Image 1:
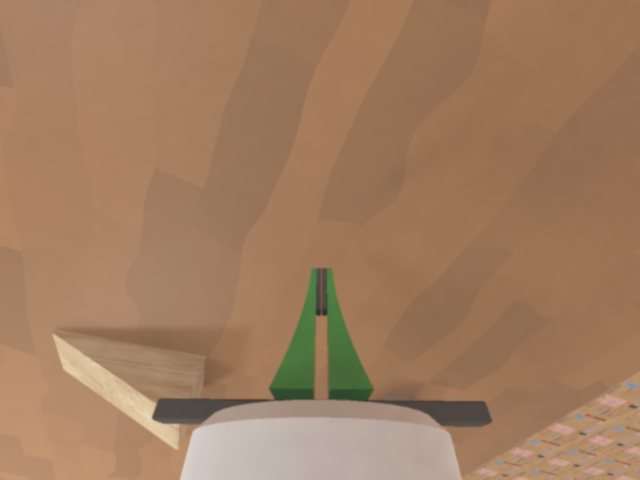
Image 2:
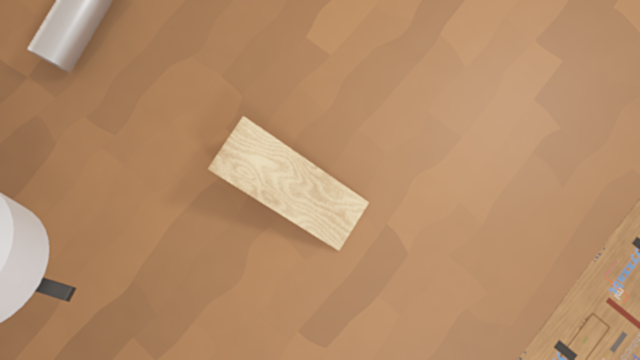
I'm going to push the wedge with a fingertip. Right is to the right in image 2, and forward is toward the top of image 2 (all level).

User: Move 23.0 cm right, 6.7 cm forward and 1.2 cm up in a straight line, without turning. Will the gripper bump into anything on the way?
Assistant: No
